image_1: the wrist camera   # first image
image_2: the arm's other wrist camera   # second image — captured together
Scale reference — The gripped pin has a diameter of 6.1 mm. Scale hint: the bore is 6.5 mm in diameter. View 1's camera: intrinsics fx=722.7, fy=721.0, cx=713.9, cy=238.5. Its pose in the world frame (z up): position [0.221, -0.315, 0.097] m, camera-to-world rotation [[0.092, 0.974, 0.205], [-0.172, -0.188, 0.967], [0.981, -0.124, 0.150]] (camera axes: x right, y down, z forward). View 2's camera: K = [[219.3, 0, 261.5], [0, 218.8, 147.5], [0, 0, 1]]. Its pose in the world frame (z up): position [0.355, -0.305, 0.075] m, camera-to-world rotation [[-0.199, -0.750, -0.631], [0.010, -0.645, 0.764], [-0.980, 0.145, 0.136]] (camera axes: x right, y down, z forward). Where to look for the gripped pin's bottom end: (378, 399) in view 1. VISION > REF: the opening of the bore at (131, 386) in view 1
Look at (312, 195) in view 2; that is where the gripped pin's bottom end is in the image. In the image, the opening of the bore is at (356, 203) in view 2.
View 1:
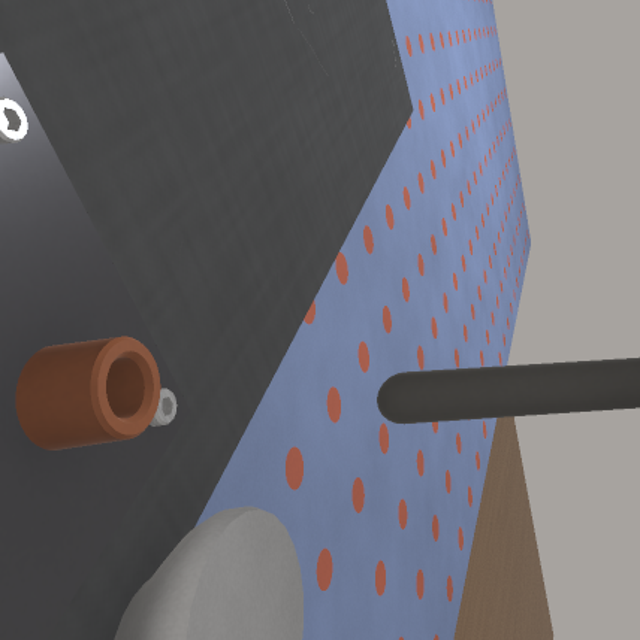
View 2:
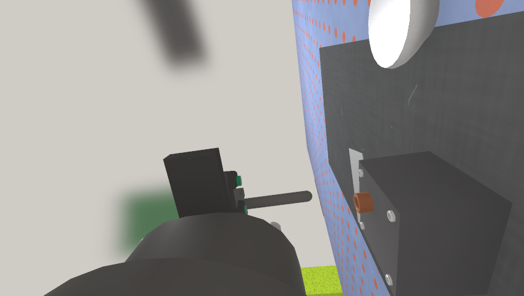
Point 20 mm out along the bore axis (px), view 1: (329, 358)
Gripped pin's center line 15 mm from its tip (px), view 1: (508, 391)
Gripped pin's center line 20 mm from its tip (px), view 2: (276, 200)
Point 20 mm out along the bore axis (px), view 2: (319, 207)
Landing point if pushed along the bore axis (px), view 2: (355, 190)
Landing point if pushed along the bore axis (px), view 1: (165, 431)
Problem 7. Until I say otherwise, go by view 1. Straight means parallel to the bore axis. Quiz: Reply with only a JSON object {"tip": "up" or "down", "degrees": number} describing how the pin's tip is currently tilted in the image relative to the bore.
{"tip": "up", "degrees": 5}
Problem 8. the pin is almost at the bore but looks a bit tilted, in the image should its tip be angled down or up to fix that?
its tip should be angled down.
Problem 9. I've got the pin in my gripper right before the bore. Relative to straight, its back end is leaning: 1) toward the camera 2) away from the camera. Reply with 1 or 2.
1
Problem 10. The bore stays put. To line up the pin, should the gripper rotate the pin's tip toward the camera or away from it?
Rotate the tip 2° toward the camera.
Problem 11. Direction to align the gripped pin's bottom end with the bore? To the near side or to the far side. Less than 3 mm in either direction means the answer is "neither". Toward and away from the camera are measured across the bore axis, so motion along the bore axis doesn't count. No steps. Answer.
Near side
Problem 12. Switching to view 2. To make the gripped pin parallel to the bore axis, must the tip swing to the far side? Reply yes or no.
No
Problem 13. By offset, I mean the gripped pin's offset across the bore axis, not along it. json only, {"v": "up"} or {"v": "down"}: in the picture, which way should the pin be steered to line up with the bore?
{"v": "down"}
